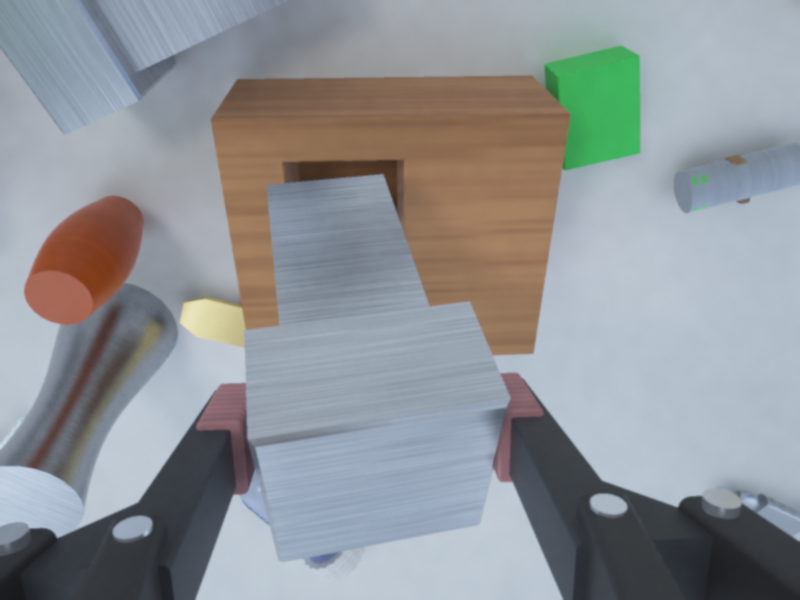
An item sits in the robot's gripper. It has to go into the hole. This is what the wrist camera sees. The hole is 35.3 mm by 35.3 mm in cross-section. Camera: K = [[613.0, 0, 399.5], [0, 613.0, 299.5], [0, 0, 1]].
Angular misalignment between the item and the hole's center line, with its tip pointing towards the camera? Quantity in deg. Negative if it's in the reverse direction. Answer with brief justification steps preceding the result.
If it were straight, the item would be seen about 26° from end-on
It's seen about 36° from end-on
Its tail end leans 36 - 26 = 10° further from the camera, so its tip points nearer to the camera
Answer: 10

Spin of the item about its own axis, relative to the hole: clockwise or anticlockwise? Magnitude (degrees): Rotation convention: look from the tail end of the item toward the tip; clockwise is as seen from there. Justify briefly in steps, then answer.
Across its tip, its midline runs from (277, 229) to (378, 219)
Matched to the hole, that would run from (277, 229) to (378, 219)
So it's rolled about 0°
Answer: 0 degrees

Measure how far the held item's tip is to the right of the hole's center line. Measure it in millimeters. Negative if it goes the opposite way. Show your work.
Tip at (328, 224), hole at (347, 216)
Gap along the axis ≈ 15.6 mm
Pushed straight in, it lands at (330, 201)
Its miss has a component of 17.5 px to the left
Scale that way ≈ 3.28 px/mm
Offset = 17.5 / 3.28 = 5.3 mm
Answer: -5.3

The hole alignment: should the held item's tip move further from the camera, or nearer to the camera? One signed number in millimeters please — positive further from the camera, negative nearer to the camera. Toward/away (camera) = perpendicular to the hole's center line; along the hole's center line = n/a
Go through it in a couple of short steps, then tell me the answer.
Tip at (328, 224), hole at (347, 216)
Gap along the axis ≈ 15.6 mm
Pushed straight in, it lands at (330, 201)
Its miss has a component of 13.4 px nearer to the camera
Scale that way ≈ 2.99 px/mm
Offset = 13.4 / 2.99 = 4.5 mm
Answer: 4.5

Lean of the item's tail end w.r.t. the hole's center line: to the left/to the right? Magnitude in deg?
right, 9 degrees

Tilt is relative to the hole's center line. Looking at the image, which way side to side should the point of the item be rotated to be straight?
Right

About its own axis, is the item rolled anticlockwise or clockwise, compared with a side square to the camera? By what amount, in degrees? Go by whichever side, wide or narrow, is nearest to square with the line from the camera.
clockwise, 6 degrees
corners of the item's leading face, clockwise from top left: (271, 185), (378, 176), (377, 257), (282, 268)
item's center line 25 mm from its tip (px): (340, 282)
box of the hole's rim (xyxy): [283, 160, 404, 267]
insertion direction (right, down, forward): [-0.06, -0.55, 0.84]
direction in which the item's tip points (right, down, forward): [-0.21, -0.67, 0.71]
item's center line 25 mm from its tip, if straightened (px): (324, 268)
